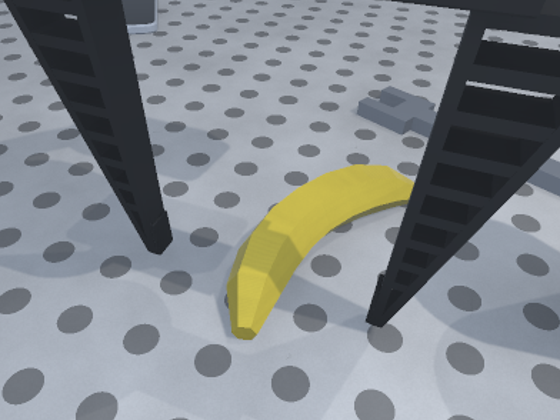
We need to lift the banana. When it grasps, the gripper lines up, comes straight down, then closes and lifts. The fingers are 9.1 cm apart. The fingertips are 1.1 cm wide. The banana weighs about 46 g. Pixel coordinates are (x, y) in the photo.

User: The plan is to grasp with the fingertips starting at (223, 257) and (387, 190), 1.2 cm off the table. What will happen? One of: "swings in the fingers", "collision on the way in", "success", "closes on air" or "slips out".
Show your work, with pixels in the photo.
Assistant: Way in: a finger hits the banana at (385, 172).
Answer: collision on the way in
